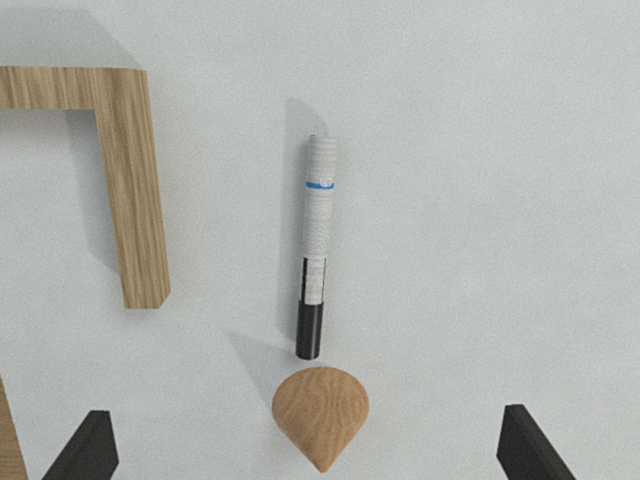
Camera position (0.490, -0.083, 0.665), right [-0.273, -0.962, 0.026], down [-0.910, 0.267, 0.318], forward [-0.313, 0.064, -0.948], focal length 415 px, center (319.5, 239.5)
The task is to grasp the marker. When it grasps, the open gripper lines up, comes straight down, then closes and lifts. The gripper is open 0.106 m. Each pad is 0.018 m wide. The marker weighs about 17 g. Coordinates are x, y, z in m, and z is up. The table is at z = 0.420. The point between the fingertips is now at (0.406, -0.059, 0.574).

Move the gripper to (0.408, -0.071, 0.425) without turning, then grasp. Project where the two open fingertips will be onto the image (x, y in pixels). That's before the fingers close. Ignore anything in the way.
(240, 242) and (413, 241)

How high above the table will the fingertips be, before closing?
0.005 m

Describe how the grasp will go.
It's held firmly, and lifts cleanly.

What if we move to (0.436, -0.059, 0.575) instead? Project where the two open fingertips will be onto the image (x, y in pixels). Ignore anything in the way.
(61, 347) and (485, 343)

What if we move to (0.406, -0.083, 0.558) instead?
(211, 378) and (555, 374)

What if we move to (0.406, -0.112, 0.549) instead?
(301, 338) and (625, 335)

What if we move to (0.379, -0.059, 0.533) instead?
(192, 409) and (464, 406)

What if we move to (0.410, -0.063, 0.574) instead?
(123, 423) and (511, 417)

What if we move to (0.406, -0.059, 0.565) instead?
(128, 413) and (486, 408)
